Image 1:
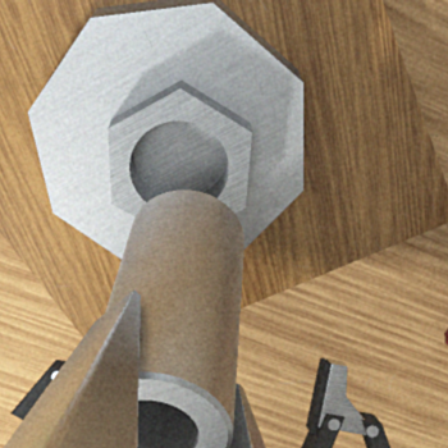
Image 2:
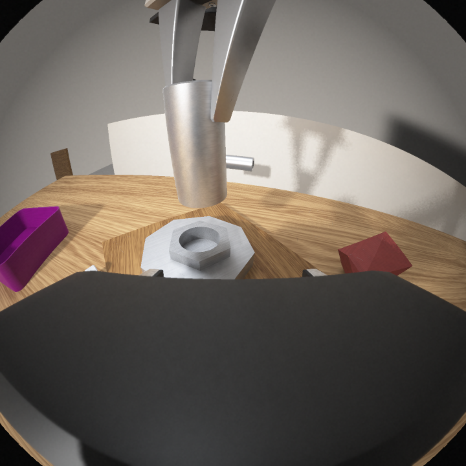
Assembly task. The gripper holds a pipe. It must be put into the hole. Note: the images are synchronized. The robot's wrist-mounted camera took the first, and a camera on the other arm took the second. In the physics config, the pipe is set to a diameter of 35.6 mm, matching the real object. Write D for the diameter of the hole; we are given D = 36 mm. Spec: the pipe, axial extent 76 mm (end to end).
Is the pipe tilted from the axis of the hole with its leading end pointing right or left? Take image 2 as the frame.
right
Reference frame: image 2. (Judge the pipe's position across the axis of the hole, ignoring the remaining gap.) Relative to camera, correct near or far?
Far
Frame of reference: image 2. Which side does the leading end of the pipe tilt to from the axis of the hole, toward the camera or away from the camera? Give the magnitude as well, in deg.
away, 4.3 degrees
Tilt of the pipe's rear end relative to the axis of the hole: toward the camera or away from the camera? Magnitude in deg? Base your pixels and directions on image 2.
toward, 4.3 degrees
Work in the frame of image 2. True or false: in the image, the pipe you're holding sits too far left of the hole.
False
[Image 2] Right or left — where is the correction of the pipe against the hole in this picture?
Left
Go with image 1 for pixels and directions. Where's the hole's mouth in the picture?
(178, 169)
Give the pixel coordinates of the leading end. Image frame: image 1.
(187, 240)
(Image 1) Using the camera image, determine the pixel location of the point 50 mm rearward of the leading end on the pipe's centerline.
(167, 350)
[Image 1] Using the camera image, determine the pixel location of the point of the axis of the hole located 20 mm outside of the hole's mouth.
(176, 193)
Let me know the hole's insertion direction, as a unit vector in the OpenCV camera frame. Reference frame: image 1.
[0.05, -0.58, 0.81]
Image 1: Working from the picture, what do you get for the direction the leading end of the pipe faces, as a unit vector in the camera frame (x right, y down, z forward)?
[0.12, -0.64, 0.76]
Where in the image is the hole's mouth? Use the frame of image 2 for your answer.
(199, 238)
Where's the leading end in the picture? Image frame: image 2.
(202, 194)
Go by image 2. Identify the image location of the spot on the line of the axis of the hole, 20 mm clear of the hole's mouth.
(198, 218)
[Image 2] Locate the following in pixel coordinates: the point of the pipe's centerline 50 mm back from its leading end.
(195, 124)
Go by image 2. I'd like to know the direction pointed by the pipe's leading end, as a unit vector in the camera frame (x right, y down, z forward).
[0.01, 0.76, 0.65]
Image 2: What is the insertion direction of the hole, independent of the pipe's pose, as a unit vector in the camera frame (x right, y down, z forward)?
[-0.05, 0.81, 0.58]
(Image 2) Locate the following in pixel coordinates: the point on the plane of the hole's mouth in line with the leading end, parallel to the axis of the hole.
(204, 241)
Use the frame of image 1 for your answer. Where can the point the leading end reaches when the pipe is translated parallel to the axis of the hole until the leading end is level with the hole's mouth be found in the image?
(190, 182)
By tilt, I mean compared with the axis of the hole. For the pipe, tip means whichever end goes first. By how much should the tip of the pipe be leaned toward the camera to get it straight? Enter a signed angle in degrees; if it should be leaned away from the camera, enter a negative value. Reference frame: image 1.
-4.7°
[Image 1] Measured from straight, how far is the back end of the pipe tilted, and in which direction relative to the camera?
4.7°, away from the camera
